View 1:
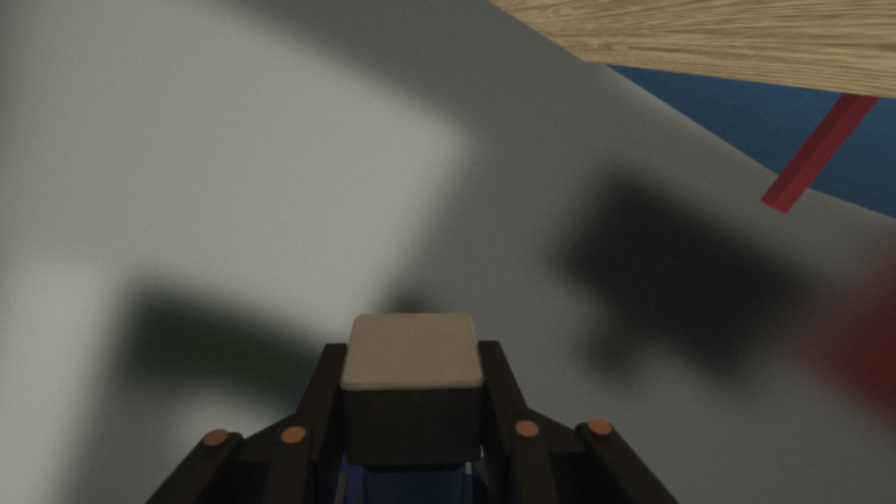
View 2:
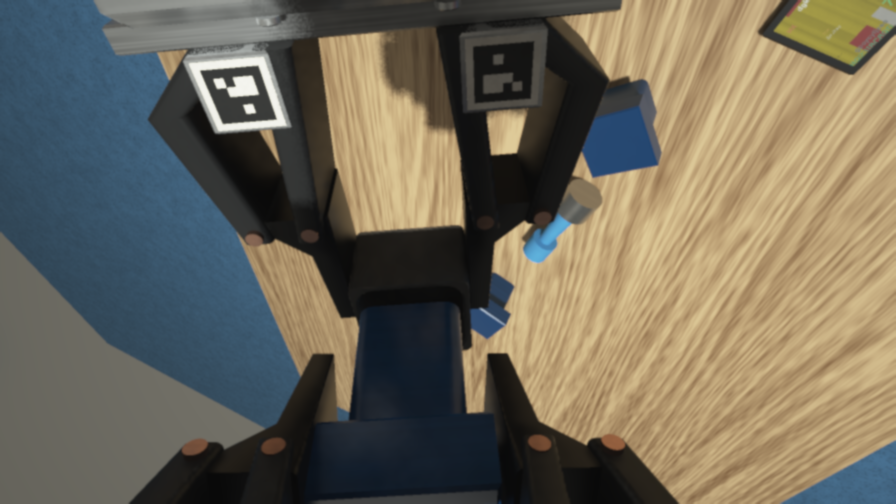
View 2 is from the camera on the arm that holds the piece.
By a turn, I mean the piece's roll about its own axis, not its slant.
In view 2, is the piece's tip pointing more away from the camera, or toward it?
away
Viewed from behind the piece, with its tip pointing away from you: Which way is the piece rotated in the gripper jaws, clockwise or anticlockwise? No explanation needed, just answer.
anticlockwise
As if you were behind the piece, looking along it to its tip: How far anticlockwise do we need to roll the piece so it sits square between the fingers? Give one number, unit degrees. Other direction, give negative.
-7
